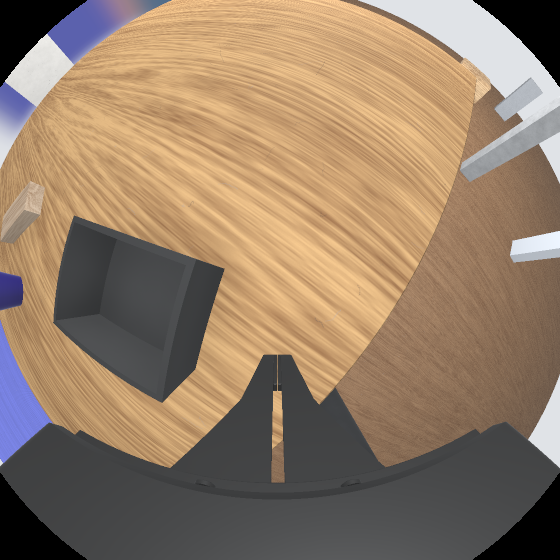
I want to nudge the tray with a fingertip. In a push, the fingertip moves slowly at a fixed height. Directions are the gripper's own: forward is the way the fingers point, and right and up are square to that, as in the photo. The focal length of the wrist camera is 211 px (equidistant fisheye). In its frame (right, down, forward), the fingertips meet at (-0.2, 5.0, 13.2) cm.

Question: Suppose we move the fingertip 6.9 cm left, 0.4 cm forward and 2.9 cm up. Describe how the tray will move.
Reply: It slides along with almost no turn.

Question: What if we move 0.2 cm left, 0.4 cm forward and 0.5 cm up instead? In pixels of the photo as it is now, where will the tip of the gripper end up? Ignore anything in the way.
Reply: (274, 347)
